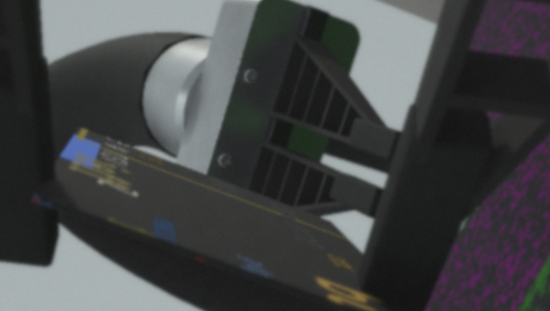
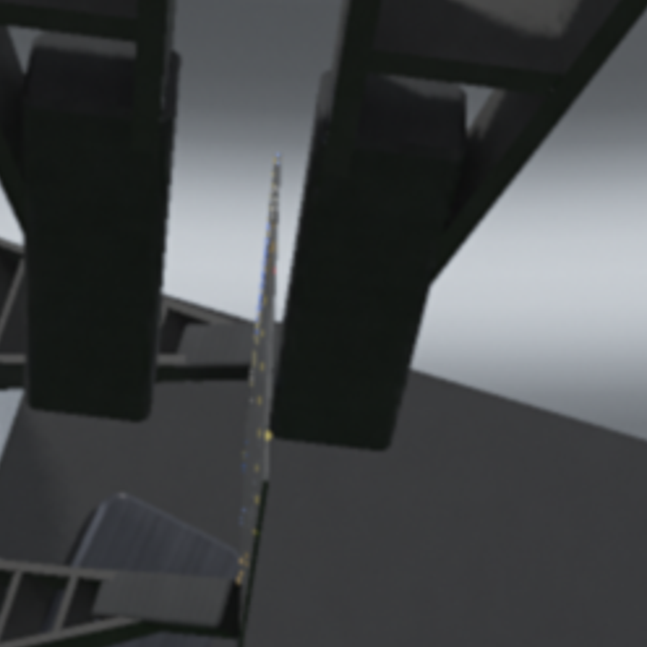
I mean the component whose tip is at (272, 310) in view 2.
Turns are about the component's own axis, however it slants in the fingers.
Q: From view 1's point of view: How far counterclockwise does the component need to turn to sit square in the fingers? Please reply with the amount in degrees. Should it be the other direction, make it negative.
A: 14
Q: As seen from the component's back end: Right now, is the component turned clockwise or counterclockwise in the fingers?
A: clockwise
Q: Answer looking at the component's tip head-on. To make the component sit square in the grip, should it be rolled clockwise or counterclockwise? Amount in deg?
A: clockwise, 14°
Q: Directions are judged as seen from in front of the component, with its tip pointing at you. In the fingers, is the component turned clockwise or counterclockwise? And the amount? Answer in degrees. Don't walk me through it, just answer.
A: counterclockwise, 14°
